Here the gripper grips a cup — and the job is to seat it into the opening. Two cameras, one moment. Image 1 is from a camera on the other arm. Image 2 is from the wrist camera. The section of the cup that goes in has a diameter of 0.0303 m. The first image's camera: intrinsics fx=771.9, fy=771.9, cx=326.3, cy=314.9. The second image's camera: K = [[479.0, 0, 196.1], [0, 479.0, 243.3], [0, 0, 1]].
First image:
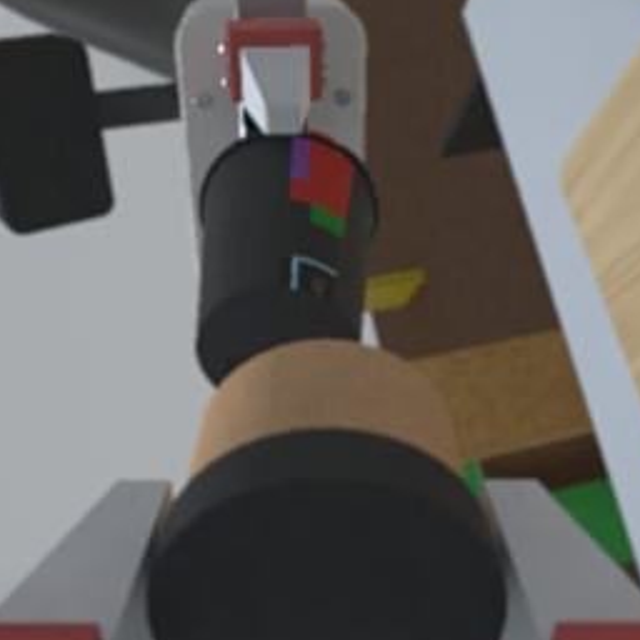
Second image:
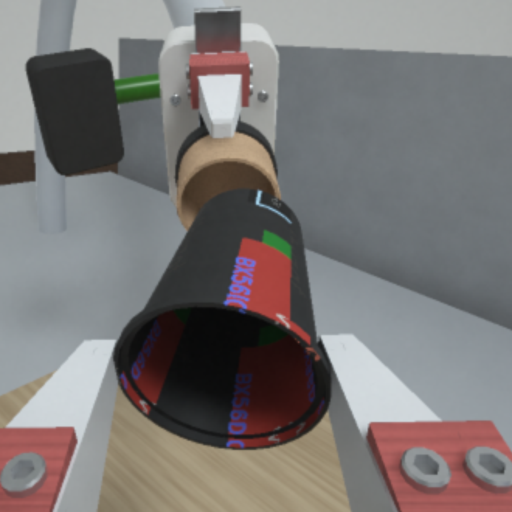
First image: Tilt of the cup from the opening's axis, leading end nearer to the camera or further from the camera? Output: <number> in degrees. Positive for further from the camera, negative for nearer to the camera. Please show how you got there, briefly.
Leading end at [278, 353]
50 mm back along its center line: [288, 213]
If it were straight, that would be at [289, 247]
The difference has a component of 34.8 px nearer to the camera
At about 3.93 px/mm, that's 34.8 / 3.93 = 8.9 mm
Its rear end leans asin(8.9 / 50) = 10° that way, so its leading end points further from the camera
=> 10
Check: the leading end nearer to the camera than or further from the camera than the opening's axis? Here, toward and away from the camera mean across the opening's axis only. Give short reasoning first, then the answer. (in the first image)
The first image: leading end at [278, 353], opening at [326, 448]
The second image: leading end at [246, 236], opening at [228, 205]
Let g be the gap along the axis, d the offset away from the first image's camera, and s the offset to the right in the first image
s ≈ -8.6 mm
In the first image it looks 17.2 mm out along the axis: 0.61 g - 0.79 d - 0.05 s = 17.2
In the second image it looks 4.4 mm across the axis (right is positive): 1.0 d = 4.4
Solving: g = 33.2 mm, d = 4.4 mm
=> Further
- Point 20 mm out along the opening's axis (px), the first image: [326, 373]
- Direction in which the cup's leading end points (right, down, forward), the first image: [0.00, 0.62, -0.79]
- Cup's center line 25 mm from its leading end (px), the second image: [235, 295]
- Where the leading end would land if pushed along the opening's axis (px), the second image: [239, 181]
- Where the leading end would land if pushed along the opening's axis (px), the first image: [265, 469]
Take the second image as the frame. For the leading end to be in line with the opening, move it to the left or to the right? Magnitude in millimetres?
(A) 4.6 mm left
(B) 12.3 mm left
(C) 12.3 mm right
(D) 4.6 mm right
A
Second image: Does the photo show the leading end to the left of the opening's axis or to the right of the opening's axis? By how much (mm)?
Right, 4.6 mm
